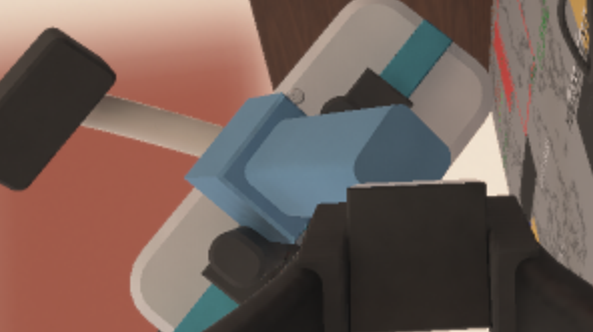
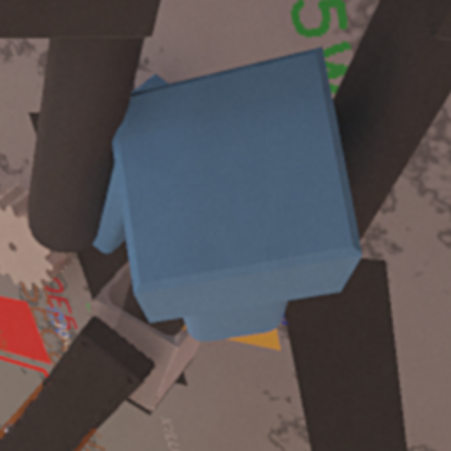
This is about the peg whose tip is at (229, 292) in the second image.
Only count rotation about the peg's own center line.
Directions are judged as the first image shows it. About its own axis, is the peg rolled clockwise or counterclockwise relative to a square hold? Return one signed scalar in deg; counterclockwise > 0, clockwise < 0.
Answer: -5
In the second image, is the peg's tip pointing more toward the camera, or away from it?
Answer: Away
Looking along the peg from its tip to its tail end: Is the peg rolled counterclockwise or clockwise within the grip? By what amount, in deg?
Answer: Clockwise, 5°
